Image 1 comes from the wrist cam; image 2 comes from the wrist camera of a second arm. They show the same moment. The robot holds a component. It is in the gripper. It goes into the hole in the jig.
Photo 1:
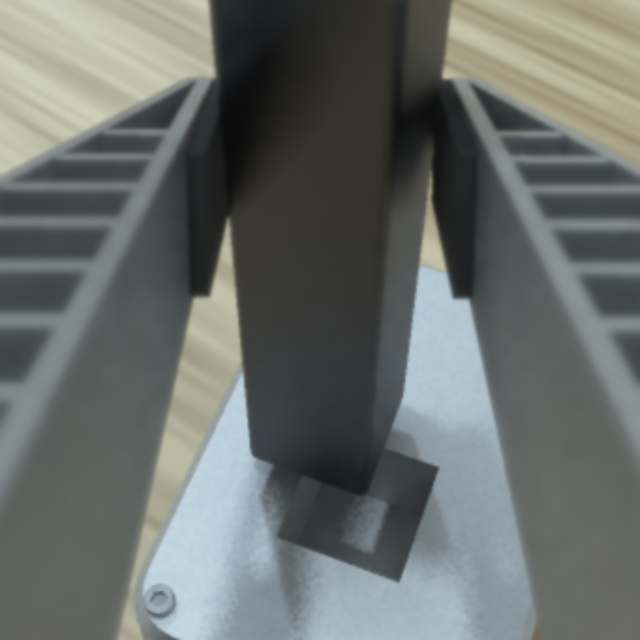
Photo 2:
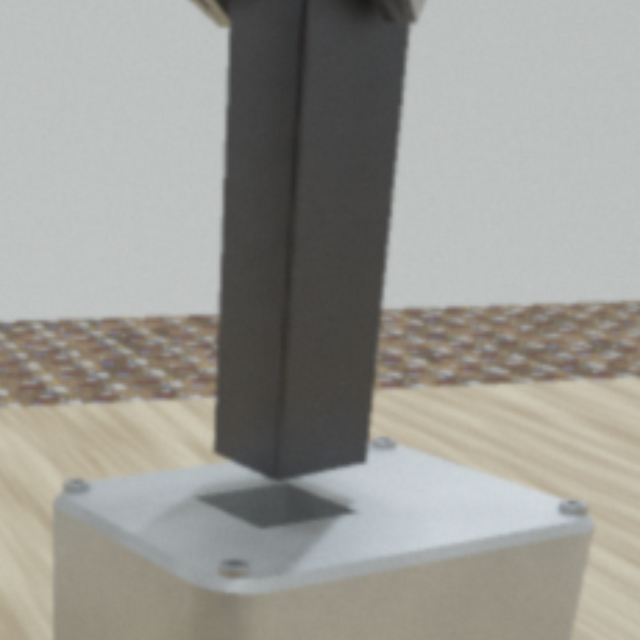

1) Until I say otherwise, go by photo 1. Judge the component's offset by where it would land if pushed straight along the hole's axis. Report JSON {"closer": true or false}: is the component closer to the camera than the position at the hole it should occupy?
{"closer": false}
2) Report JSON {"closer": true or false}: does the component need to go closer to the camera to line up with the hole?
{"closer": true}
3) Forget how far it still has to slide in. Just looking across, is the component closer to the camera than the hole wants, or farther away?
farther away
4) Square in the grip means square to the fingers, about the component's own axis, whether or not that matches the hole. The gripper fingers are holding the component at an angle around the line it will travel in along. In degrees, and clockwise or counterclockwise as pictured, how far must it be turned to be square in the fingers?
20 degrees, counterclockwise
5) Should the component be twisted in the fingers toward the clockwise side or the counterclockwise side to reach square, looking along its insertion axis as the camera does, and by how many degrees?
the counterclockwise side, 20 degrees
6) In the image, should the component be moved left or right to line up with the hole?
Right
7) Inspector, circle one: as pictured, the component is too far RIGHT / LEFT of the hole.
Left
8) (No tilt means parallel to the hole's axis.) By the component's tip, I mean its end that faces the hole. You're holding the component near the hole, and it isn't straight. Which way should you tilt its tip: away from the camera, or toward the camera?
toward
